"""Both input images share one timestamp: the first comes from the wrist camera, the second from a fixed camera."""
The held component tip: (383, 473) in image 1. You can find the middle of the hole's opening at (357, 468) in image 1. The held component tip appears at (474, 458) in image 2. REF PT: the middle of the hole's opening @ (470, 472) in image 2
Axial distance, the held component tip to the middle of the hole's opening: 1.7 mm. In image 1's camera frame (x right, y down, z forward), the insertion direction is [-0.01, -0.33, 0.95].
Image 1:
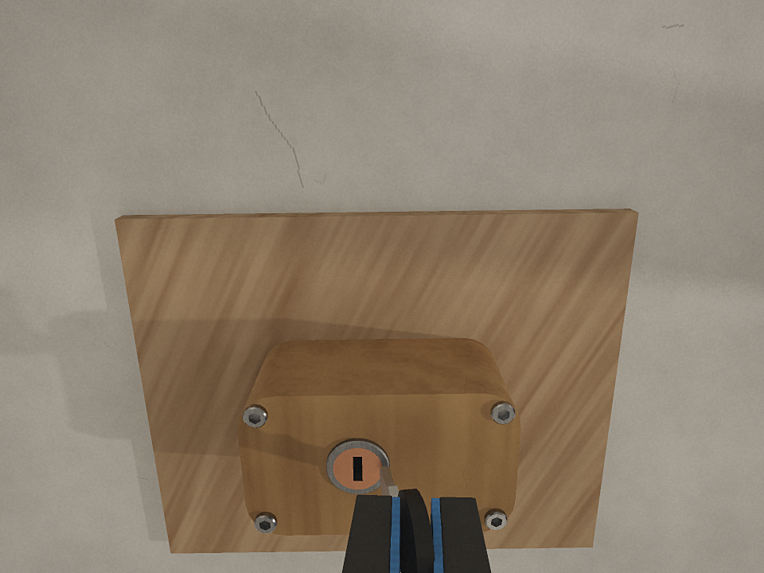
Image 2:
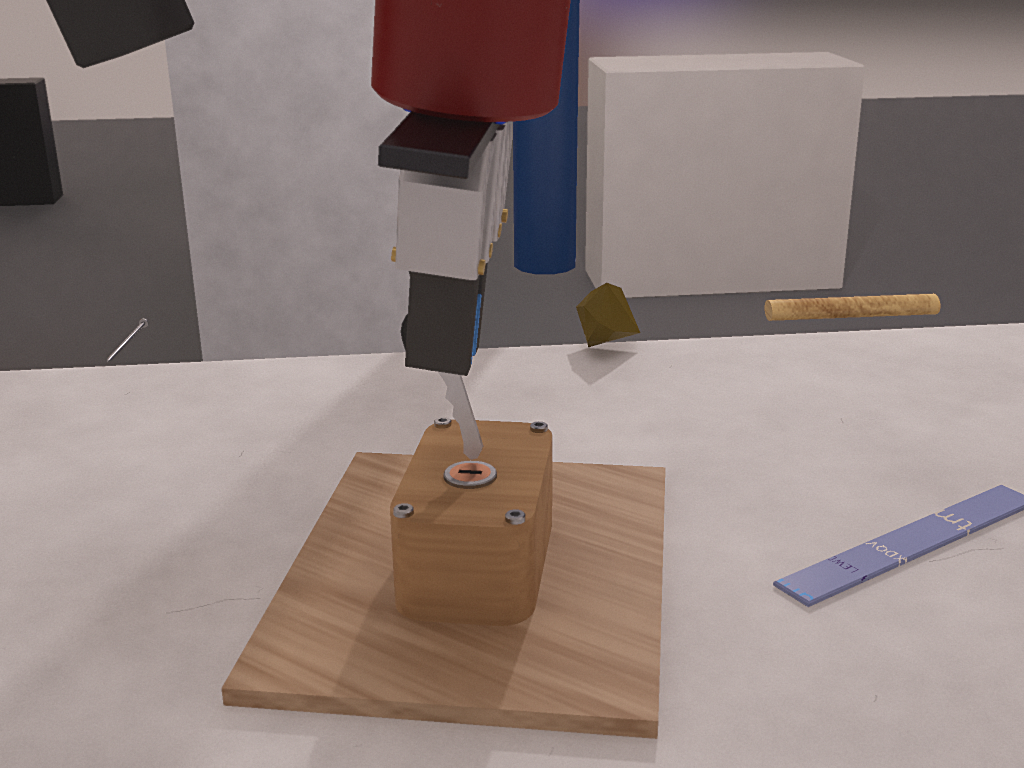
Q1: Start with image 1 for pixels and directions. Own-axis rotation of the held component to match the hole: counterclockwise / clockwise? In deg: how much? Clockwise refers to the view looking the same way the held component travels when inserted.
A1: 0°
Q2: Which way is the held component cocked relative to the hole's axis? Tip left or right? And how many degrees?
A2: 7° left
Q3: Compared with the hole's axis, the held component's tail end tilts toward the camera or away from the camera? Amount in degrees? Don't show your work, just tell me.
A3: 18° toward
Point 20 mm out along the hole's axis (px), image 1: (355, 520)
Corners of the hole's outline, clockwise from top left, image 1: (352, 456), (362, 456), (362, 480), (353, 481)
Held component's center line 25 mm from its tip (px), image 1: (399, 511)
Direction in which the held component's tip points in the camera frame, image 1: [-0.14, -0.03, 0.99]
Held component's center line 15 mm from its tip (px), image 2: (461, 416)
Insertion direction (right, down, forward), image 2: [0.01, 0.92, 0.39]
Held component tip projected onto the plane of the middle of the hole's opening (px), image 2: (474, 462)
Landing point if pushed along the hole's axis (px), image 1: (383, 469)
